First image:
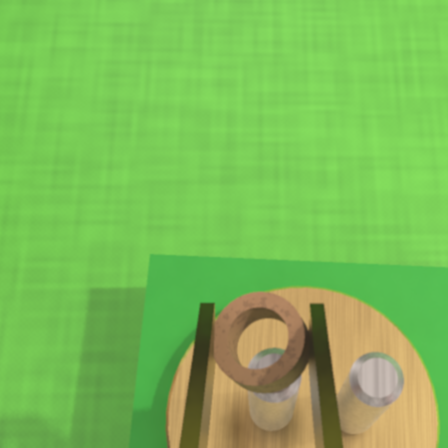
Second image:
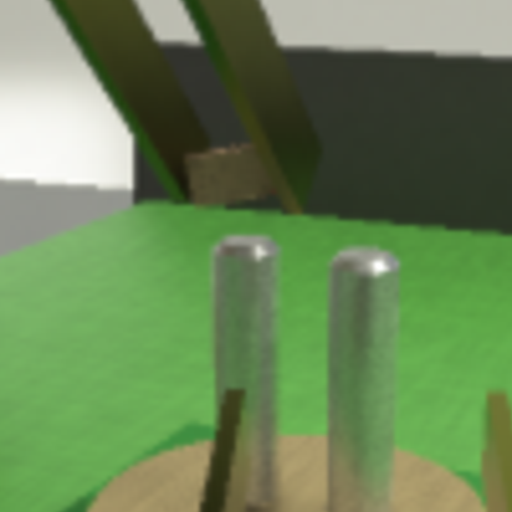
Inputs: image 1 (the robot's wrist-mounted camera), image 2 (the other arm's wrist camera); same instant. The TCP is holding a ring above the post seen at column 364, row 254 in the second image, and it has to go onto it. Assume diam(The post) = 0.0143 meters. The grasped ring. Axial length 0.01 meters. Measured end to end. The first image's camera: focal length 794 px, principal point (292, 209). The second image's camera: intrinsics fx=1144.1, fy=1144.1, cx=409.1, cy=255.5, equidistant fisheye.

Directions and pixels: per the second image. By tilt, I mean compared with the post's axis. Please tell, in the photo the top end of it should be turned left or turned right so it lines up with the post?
right

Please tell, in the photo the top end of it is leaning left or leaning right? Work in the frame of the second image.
left

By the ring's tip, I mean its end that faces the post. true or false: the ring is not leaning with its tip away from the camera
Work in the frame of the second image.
true

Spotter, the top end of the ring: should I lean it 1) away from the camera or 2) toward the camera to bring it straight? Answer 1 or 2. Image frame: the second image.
2

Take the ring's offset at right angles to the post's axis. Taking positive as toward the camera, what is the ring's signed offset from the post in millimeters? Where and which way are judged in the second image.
-16.0 mm

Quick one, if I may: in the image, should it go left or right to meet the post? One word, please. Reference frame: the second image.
right
